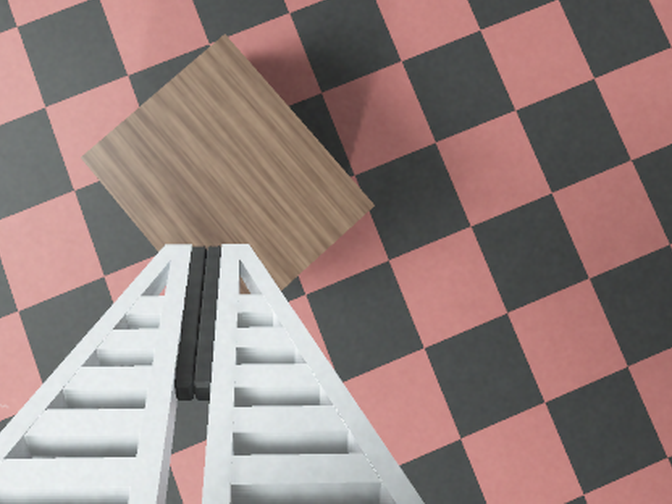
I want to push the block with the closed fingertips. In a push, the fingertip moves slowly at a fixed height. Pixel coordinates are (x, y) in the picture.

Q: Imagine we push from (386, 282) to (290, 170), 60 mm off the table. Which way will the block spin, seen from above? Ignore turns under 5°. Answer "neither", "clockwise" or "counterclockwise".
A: counterclockwise
